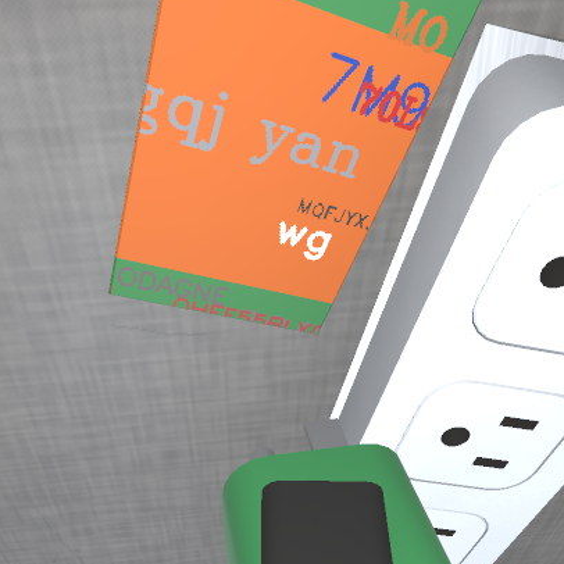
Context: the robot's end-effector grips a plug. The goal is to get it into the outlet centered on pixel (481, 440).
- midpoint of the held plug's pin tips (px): [291, 451]
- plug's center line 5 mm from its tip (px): [297, 468]
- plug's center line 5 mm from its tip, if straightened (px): [292, 471]
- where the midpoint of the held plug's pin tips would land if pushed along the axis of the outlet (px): [290, 412]

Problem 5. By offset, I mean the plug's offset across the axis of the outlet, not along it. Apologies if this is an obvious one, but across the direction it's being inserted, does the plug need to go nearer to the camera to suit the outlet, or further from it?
further

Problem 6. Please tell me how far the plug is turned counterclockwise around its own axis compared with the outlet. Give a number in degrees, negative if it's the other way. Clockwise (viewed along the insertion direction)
10

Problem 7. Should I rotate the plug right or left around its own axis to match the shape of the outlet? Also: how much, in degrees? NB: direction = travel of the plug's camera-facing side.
right, 10 degrees

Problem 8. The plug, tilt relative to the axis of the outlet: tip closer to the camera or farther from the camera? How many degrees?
farther, 4 degrees

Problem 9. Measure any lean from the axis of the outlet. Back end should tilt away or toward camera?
away

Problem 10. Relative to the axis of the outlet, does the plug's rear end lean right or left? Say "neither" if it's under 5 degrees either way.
right

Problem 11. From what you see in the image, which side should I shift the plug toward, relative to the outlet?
The right

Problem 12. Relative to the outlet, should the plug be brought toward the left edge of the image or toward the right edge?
It should be brought toward the right edge.
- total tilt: 13 degrees
